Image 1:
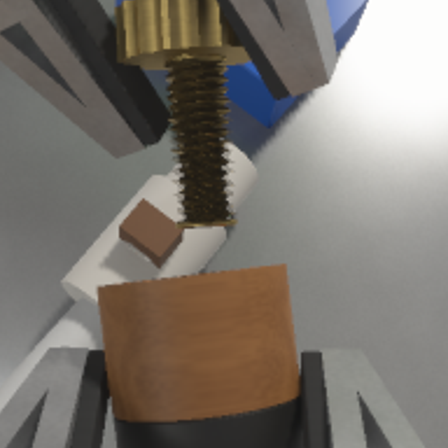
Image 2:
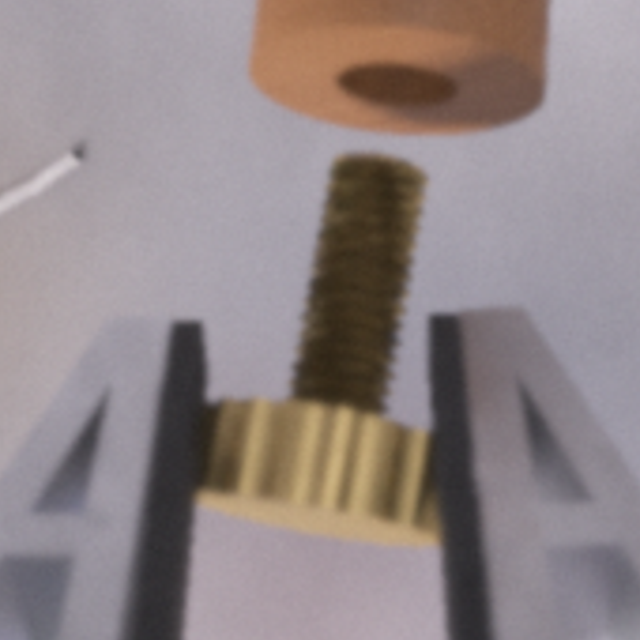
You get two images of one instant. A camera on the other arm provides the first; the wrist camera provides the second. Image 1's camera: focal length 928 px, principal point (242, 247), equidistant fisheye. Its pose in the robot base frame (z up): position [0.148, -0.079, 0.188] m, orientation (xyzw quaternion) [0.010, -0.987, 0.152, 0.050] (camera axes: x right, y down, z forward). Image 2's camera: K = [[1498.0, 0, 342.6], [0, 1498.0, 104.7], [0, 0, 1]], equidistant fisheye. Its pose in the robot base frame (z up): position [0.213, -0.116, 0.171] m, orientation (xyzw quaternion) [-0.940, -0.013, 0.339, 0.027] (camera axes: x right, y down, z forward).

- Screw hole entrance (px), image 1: (191, 275)
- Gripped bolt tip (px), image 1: (206, 226)
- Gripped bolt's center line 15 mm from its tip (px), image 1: (198, 104)
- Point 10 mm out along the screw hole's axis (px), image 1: (181, 192)
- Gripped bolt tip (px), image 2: (380, 169)
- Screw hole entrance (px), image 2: (396, 85)
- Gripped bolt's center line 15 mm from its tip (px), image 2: (346, 356)
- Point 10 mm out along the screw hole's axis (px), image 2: (385, 211)
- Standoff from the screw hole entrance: 5.7 mm
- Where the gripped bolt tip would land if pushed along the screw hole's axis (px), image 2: (386, 100)
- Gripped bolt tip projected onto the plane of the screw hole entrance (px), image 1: (212, 272)
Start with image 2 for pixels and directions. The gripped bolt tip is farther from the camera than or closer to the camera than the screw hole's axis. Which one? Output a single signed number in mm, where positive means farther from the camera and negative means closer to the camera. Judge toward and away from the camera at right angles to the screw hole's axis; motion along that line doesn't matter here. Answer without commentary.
+3.5
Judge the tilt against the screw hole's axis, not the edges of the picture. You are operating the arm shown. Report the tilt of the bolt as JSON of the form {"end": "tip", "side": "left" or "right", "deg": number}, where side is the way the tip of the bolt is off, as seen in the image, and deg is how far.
{"end": "tip", "side": "right", "deg": 5}
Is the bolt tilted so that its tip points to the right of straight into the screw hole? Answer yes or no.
yes
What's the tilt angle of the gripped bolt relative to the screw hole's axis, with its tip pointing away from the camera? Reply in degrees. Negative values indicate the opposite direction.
+2
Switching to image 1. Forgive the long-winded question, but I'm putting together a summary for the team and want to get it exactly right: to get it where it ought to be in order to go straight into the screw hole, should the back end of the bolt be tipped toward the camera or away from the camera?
Away
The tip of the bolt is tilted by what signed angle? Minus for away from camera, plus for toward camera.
-4°
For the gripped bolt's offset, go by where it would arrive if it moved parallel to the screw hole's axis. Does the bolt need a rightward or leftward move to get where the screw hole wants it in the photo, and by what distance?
Leftward, 2.5 mm
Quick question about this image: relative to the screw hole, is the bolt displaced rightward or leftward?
It's displaced rightward.
